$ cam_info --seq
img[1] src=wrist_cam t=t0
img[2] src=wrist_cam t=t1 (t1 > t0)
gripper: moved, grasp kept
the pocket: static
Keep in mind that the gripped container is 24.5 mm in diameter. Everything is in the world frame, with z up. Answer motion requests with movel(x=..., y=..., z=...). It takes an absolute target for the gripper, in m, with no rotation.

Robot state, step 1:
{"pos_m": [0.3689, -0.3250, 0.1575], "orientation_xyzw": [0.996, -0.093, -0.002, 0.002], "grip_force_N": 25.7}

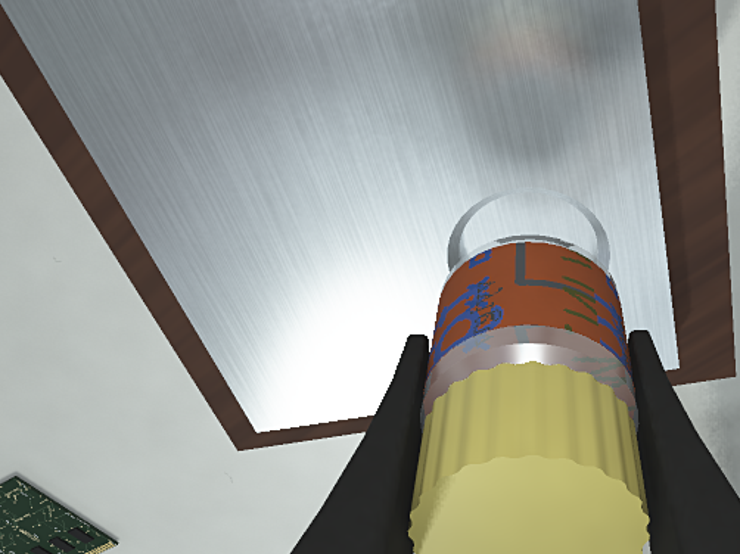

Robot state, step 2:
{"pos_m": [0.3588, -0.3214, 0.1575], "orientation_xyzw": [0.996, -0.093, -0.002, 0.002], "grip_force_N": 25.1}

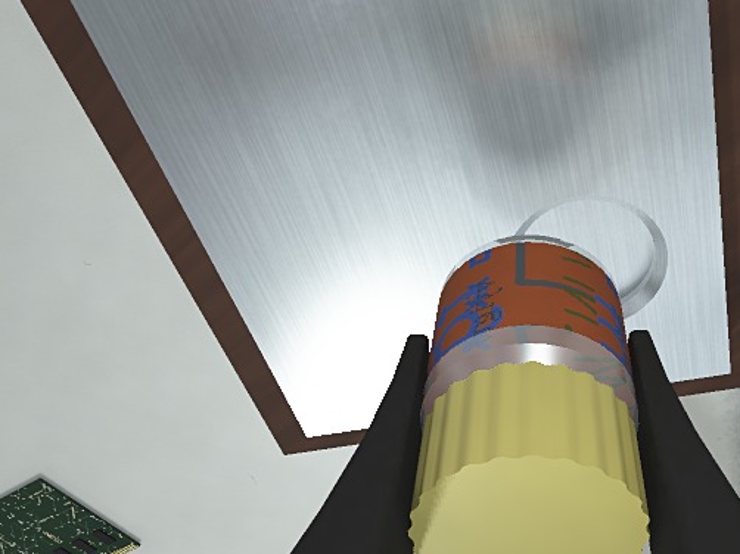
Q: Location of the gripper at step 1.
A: [0.3689, -0.3250, 0.1575]
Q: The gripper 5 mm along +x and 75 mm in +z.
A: movel(x=0.3638, y=-0.3214, z=0.2325)
